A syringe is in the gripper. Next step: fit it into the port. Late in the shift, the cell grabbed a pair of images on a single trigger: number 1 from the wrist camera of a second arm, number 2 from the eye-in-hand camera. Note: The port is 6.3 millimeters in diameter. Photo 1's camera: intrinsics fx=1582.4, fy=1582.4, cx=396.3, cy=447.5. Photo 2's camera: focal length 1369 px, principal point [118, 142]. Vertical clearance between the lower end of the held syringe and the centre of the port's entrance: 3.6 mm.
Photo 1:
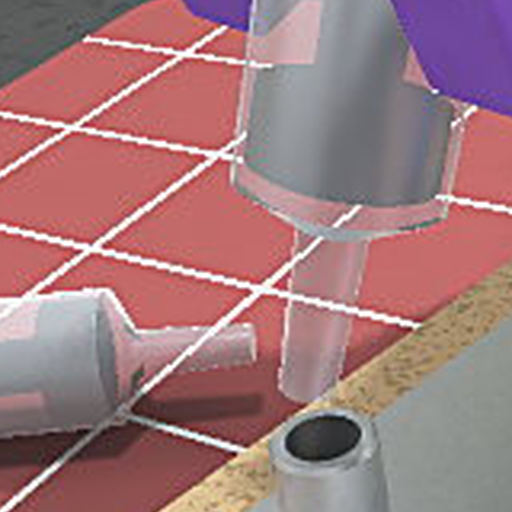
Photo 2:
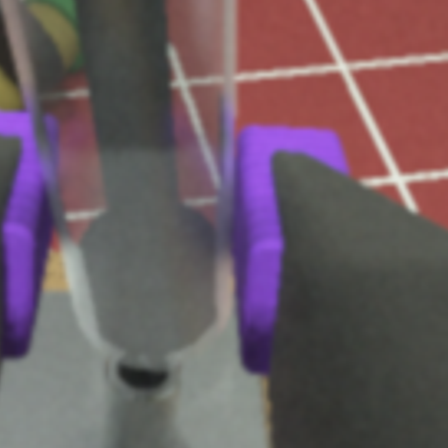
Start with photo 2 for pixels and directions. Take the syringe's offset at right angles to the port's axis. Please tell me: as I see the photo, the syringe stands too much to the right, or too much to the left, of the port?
Too much to the right

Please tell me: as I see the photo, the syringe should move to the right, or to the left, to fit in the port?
To the left
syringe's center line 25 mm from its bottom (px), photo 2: [149, 260]
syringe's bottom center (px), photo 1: [307, 391]

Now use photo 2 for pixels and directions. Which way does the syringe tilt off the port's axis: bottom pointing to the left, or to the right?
right
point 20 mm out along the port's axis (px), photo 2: [151, 248]
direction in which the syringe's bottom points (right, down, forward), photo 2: [0.07, 0.50, 0.86]
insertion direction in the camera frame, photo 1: [0.12, 0.79, 0.60]
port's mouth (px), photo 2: [143, 368]
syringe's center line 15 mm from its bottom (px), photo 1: [335, 215]

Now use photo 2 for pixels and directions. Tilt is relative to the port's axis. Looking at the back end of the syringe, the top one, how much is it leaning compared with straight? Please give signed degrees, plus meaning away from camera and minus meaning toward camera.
-19°

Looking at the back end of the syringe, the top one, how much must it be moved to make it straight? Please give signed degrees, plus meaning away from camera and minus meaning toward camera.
+19°
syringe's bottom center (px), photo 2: [159, 353]
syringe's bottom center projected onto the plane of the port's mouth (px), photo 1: [313, 426]
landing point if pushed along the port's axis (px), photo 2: [158, 373]
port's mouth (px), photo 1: [322, 437]

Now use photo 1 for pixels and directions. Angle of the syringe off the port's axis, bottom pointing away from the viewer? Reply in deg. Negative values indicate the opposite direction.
-7

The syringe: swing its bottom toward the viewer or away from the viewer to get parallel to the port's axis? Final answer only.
away

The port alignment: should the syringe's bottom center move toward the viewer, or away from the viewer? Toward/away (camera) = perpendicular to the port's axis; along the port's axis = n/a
toward
